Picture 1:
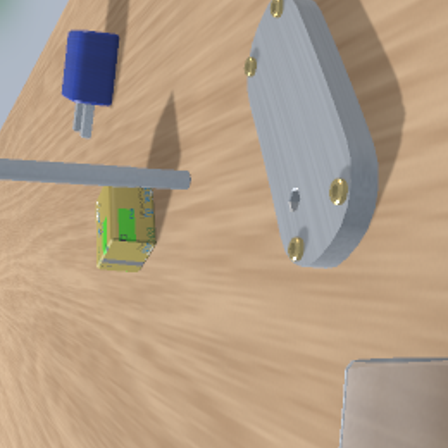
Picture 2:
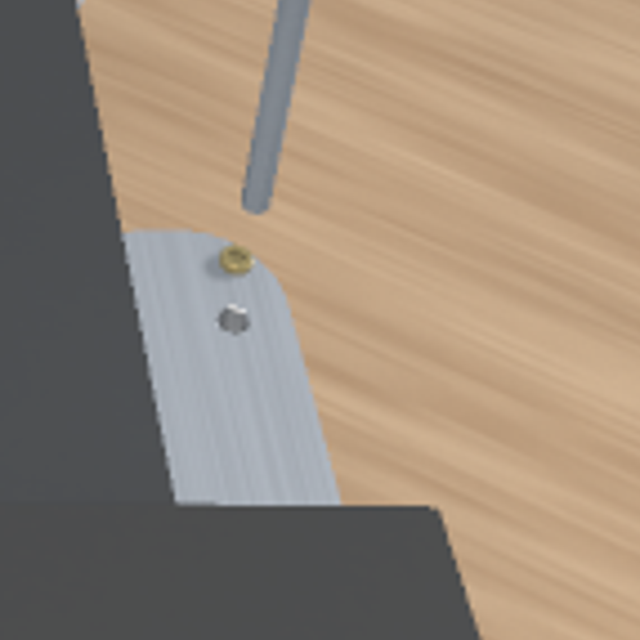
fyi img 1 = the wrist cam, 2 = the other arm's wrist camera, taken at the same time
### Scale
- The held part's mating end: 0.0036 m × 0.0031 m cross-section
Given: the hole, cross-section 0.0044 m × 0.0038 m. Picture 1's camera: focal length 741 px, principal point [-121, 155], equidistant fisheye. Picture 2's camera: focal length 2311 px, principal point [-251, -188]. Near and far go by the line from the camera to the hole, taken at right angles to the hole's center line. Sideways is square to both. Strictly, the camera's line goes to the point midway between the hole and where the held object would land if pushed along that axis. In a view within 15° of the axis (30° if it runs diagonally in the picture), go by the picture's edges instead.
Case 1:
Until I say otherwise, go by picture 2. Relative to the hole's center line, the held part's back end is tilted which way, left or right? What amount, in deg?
Left, 3 deg
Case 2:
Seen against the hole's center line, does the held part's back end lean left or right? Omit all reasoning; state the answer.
Left
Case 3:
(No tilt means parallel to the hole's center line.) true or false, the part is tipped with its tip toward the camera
true
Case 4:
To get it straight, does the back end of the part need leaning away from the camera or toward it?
Toward the camera
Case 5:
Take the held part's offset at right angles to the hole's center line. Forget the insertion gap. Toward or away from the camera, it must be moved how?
Away from the camera
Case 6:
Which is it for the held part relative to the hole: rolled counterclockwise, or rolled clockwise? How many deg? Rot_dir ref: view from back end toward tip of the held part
Hard to tell from this view: probably between 25 deg clockwise and 11 deg counterclockwise. I'd look again from closer, or from another side.
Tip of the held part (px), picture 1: [187, 180]
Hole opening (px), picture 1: [294, 200]
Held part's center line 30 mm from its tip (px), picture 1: [21, 170]
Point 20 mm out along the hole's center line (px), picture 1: [196, 189]
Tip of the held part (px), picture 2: [254, 206]
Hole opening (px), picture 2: [232, 319]
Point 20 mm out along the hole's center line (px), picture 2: [261, 213]
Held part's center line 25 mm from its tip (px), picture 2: [285, 45]
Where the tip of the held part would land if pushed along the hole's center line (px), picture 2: [223, 323]
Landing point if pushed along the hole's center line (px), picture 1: [296, 192]
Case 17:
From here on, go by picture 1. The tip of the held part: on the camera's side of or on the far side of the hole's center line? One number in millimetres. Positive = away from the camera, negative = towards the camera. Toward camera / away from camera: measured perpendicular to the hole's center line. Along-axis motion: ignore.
-0.6
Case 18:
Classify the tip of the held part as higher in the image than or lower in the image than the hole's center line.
Higher
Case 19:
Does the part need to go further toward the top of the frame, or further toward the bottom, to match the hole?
Further toward the bottom
